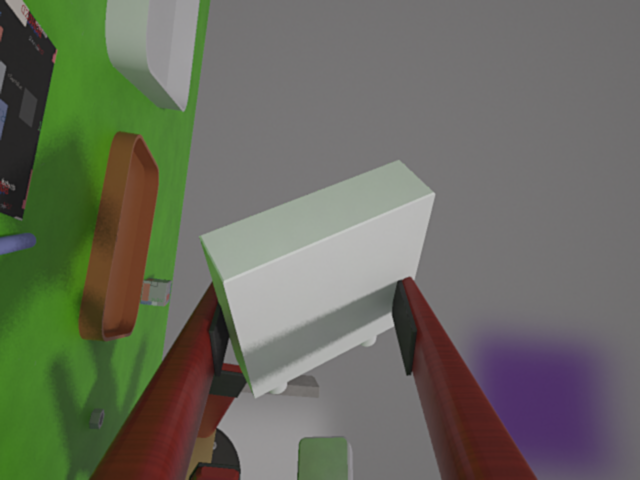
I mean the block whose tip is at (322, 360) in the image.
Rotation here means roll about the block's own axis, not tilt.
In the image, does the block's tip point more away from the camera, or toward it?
Away
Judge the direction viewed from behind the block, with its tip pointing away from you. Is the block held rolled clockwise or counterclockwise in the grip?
Counterclockwise
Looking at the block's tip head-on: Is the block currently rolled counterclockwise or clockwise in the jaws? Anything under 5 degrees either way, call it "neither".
Clockwise
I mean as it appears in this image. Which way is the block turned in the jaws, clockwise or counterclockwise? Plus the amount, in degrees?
Counterclockwise, 29 degrees
